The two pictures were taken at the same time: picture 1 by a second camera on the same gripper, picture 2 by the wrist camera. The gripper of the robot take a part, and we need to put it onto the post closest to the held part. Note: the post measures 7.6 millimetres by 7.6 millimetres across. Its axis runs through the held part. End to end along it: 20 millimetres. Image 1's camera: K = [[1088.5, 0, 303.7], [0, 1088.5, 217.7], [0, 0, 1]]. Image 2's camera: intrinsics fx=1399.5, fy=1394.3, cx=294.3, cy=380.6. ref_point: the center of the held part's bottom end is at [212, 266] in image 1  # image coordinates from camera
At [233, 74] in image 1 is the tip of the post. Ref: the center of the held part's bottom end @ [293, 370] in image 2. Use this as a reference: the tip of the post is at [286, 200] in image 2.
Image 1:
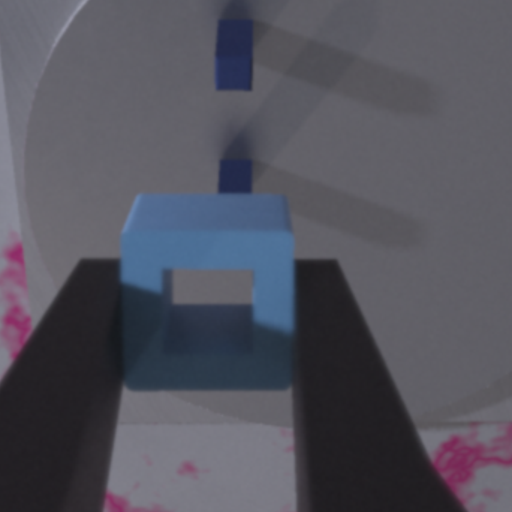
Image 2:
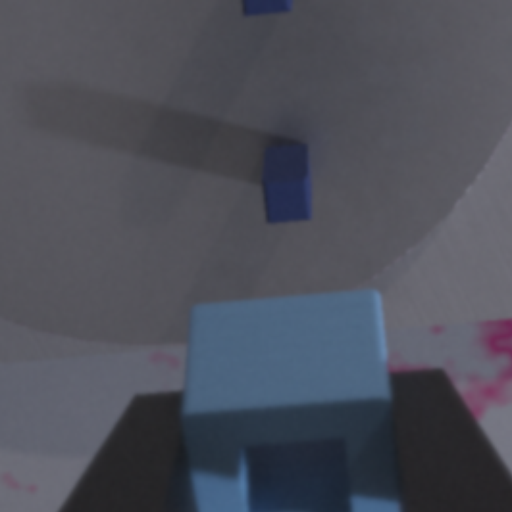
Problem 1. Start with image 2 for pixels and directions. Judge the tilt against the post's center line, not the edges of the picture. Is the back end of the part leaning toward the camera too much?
No
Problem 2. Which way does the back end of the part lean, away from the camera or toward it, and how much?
Away from the camera, 15 degrees.
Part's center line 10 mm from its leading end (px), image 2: [294, 424]
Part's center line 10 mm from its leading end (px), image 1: [210, 288]
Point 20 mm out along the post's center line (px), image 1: [231, 116]
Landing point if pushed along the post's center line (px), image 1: [225, 74]
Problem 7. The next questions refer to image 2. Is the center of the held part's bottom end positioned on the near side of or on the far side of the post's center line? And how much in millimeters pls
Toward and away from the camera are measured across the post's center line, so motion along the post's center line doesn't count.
0.3 mm to the near side
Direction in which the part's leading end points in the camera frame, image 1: [-0.05, -0.26, 0.96]
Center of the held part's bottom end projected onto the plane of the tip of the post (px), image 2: [297, 199]
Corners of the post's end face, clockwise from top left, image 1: [217, 59], [249, 60], [249, 89], [218, 89]
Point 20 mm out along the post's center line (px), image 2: [285, 238]
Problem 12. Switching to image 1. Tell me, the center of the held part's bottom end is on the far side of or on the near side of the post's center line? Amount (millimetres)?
0.2 mm to the far side
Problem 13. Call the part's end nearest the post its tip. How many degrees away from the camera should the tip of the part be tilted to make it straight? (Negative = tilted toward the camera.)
-15°
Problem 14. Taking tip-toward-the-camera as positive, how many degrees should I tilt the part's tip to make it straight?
15 degrees
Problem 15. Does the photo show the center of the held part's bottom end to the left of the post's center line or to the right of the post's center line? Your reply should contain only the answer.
Left
